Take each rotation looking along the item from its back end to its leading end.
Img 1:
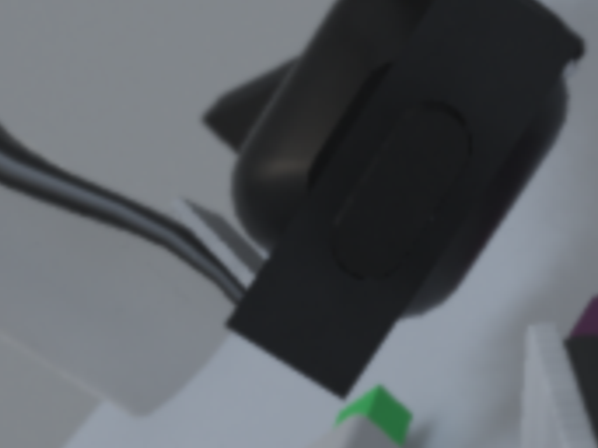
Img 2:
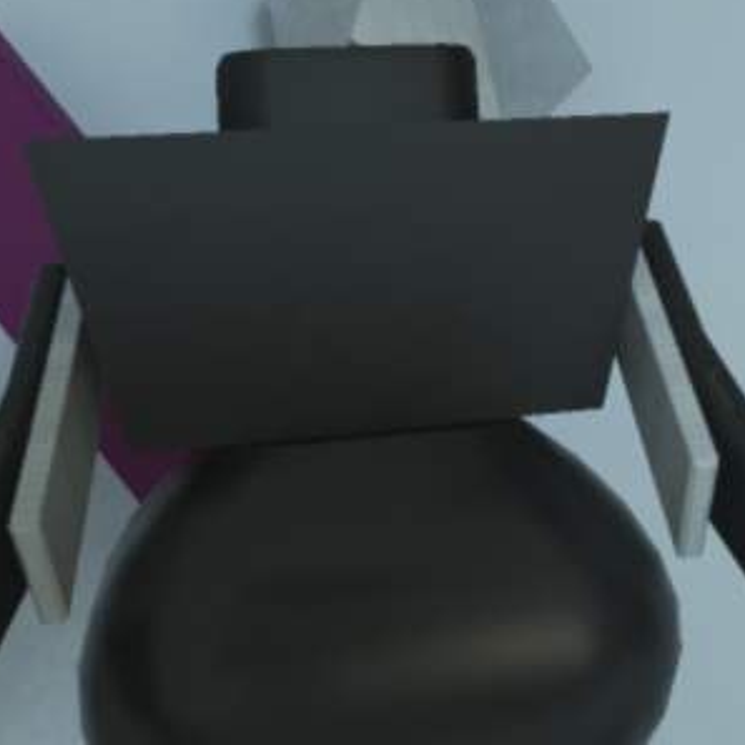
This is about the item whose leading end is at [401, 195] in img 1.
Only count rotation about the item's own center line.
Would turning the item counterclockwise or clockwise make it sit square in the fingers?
Counterclockwise
